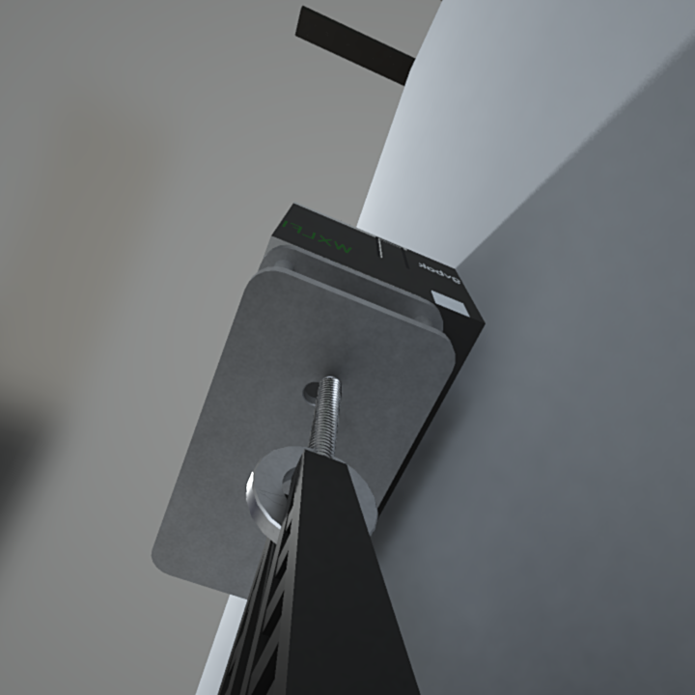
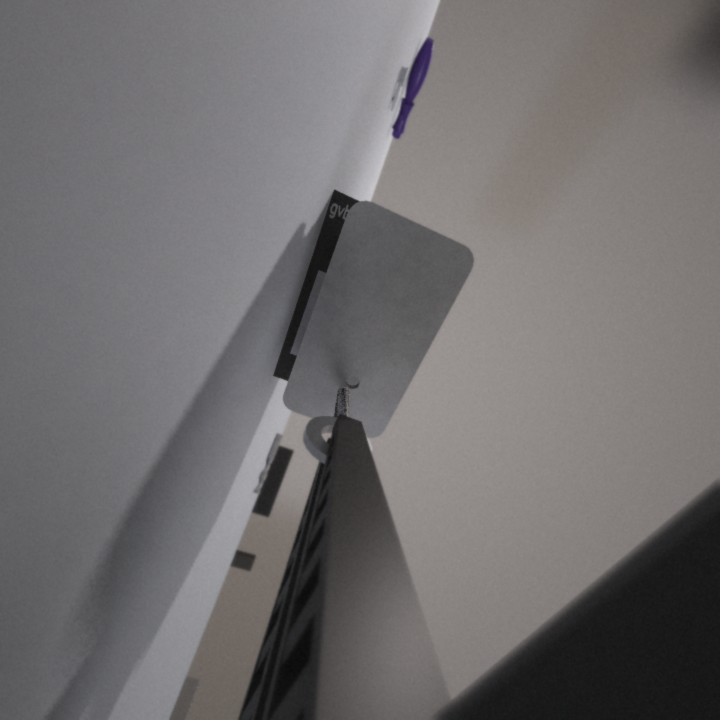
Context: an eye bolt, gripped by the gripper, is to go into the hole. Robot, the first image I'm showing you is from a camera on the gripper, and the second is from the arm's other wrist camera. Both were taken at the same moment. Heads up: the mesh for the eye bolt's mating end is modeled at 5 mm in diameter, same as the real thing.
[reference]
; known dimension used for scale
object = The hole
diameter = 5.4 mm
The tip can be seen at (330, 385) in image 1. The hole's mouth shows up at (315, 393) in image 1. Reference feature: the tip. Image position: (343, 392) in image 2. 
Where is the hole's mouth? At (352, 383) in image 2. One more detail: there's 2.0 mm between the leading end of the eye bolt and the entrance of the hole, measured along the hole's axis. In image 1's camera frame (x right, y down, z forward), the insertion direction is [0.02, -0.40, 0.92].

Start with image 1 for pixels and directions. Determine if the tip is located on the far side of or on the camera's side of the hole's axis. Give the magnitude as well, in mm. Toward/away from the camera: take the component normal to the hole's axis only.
Camera's side, 3.4 mm

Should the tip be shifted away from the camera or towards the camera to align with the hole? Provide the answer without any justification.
Away

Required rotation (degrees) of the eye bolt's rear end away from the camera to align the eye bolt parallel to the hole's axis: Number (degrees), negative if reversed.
-4

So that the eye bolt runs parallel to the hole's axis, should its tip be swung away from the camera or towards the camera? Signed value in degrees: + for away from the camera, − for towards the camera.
+4
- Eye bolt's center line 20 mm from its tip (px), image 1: (322, 444)
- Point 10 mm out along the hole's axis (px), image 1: (311, 417)
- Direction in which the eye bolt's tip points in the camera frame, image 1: [0.05, -0.46, 0.89]
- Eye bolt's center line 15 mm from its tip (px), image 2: (341, 410)
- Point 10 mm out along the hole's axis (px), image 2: (350, 395)
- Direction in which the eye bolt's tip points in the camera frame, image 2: [-0.01, -0.33, 0.94]
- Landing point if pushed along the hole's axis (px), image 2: (344, 389)
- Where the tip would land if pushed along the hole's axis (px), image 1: (331, 381)
